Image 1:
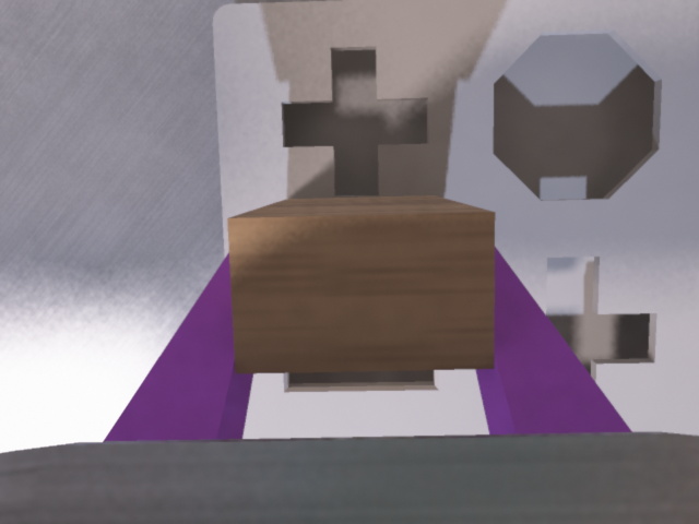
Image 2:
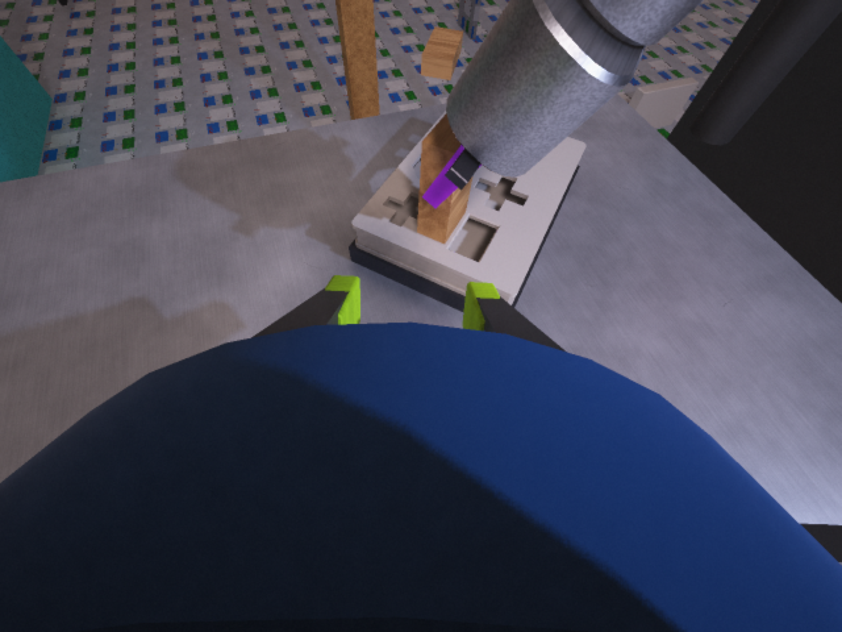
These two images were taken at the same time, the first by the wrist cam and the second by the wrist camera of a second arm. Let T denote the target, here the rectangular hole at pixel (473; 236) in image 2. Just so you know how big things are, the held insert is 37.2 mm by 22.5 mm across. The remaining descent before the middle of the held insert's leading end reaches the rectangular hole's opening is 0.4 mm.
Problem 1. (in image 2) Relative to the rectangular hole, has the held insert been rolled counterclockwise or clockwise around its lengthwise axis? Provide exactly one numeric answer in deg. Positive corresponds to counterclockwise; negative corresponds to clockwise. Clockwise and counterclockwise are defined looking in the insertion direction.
0
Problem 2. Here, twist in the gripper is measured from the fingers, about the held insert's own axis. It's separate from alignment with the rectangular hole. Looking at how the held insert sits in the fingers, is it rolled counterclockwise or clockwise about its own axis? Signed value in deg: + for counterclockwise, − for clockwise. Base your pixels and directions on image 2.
0
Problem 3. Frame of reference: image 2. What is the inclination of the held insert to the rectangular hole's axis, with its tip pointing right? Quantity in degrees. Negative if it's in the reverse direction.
0
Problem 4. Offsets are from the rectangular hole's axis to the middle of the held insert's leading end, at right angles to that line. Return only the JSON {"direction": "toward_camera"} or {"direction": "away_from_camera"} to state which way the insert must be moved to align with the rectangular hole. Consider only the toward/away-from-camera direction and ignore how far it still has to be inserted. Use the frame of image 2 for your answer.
{"direction": "toward_camera"}
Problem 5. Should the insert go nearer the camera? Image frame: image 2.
Yes
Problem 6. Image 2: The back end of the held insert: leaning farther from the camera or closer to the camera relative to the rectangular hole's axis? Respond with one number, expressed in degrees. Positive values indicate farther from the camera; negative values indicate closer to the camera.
+1
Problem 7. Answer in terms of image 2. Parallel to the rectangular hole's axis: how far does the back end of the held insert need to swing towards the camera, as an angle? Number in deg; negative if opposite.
+1
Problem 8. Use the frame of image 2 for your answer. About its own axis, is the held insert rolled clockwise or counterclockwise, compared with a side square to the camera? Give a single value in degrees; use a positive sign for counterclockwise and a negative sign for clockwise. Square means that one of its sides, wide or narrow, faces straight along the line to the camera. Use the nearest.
-20
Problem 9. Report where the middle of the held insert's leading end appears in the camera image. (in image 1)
(361, 241)
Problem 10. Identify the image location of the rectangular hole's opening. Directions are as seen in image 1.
(360, 343)
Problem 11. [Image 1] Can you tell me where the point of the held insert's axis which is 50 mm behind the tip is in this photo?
(362, 270)
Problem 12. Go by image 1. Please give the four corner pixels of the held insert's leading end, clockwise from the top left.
(286, 199), (434, 195), (435, 283), (289, 286)
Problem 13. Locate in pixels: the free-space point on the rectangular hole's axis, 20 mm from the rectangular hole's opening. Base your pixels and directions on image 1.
(358, 365)
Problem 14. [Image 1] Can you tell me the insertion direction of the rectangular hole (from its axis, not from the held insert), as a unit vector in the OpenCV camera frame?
[0.03, -0.14, 0.99]
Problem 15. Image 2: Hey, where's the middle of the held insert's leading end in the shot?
(442, 222)
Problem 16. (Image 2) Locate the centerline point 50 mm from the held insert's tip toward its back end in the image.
(449, 164)
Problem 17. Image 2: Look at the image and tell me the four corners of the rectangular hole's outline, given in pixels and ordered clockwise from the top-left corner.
(469, 213), (498, 225), (478, 261), (447, 248)
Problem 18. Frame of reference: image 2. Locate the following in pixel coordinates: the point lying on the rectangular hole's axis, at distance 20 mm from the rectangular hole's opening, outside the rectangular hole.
(478, 216)
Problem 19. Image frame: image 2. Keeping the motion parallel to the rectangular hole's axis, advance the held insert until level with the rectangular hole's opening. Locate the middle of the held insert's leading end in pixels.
(441, 222)
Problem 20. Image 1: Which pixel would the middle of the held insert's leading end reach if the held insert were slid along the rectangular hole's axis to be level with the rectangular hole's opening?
(361, 241)
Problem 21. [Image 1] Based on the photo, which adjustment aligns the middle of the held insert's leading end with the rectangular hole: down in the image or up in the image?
Down
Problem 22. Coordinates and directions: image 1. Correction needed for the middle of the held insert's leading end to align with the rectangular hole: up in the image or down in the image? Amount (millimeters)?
Down, 26.6 mm
